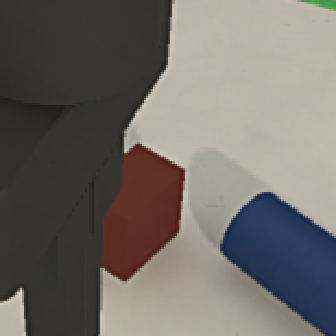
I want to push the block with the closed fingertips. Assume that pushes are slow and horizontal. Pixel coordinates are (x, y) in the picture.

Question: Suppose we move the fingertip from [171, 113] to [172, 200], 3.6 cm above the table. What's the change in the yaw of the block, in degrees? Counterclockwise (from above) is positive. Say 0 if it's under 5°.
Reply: -34

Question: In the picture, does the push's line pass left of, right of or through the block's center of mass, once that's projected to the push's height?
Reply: Right of it

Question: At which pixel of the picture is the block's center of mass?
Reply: [131, 212]
